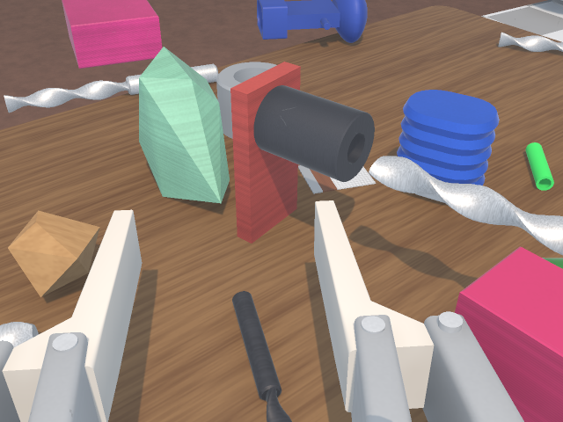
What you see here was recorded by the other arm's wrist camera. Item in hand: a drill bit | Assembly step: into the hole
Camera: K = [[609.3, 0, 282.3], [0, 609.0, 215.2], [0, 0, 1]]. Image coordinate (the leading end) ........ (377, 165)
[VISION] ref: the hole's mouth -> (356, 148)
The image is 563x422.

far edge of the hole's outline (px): (362, 150)
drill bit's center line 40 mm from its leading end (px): (515, 216)
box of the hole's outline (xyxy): [347, 132, 364, 163]
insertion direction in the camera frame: [-0.79, -0.37, 0.49]
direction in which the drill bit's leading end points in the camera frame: [-0.79, -0.37, 0.49]
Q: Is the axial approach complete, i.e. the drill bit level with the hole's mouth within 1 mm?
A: no
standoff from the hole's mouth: 1.05 cm
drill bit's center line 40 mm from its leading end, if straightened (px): (515, 216)
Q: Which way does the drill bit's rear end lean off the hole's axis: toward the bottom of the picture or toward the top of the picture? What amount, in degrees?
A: 0 deg
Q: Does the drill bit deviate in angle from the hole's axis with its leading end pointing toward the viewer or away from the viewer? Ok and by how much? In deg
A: 0 deg
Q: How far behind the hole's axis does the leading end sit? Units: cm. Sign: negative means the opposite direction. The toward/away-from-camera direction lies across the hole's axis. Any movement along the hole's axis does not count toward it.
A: -0.51
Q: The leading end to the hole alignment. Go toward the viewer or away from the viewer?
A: away
